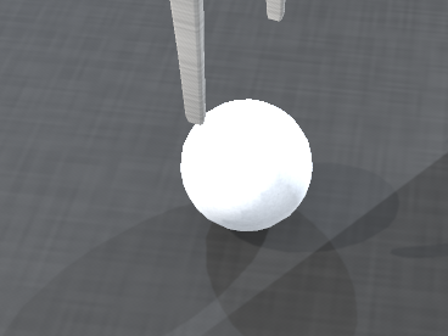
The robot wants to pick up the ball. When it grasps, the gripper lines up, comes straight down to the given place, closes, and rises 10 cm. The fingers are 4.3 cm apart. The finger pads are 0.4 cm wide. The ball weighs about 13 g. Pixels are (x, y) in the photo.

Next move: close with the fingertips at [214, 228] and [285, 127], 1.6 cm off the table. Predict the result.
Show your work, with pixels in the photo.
Way in: clear.
The fingers overlap it by 1.8 cm from their tips.
Width at the pads: 3.3 cm
Once gripped, the pads press on it about 10° from head-on.
Weight: about 13 g
Center of mass: [246, 165], 0.3 cm horizontally from the middle of where it's gripped
The pads can hold that.
Answer: It's held firmly, and lifts cleanly.
